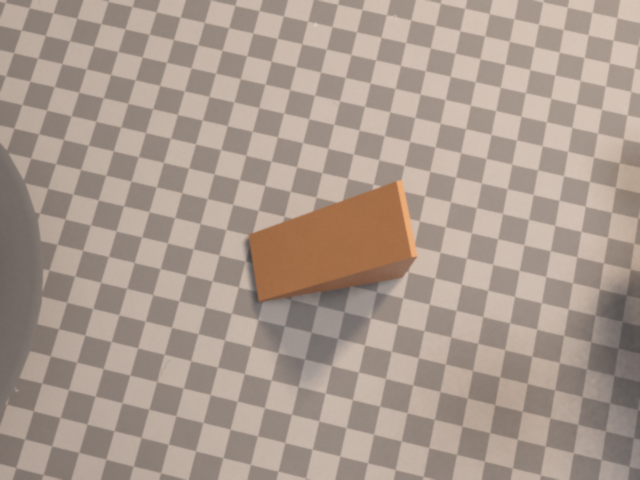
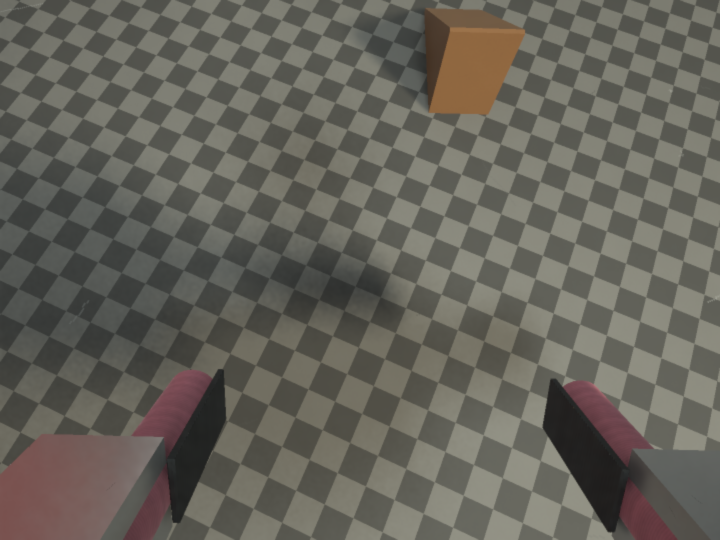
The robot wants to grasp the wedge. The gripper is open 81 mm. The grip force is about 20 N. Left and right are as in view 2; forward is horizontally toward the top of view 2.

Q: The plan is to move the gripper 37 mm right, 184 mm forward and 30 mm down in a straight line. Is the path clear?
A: Yes.
